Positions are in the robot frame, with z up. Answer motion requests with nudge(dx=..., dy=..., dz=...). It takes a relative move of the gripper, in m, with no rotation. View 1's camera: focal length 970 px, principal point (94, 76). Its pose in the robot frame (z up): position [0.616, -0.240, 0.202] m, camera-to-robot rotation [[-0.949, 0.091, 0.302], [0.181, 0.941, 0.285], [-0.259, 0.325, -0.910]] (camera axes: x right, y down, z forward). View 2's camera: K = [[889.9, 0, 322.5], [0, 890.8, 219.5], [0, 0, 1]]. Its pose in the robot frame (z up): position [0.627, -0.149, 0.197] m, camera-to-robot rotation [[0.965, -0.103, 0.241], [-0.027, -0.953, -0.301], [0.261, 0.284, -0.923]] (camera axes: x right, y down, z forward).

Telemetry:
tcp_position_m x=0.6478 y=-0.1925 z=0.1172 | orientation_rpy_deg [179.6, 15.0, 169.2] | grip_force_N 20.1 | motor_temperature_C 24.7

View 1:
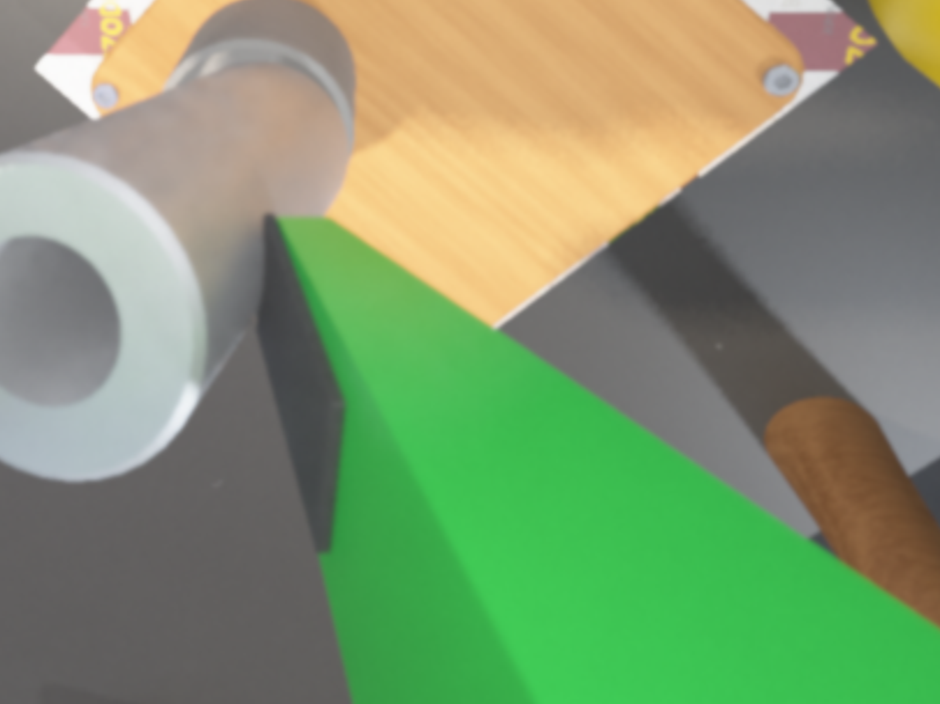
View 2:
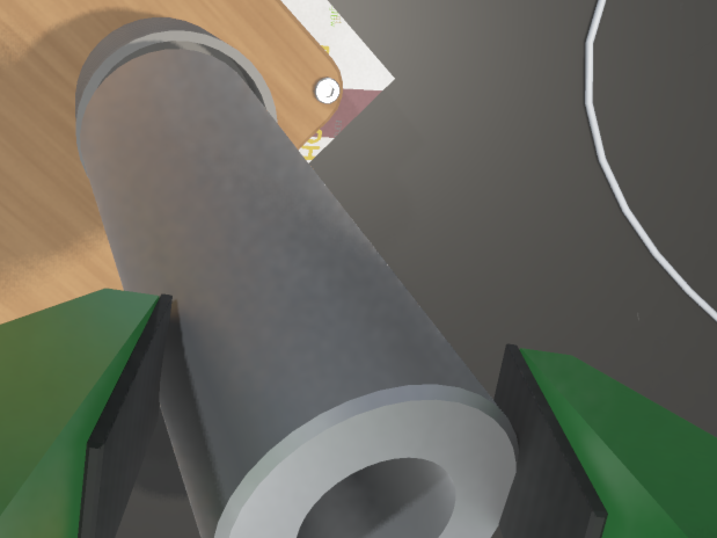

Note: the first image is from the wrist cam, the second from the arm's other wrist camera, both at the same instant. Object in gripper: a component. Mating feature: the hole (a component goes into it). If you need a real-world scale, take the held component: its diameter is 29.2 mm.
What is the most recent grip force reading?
20.1 N
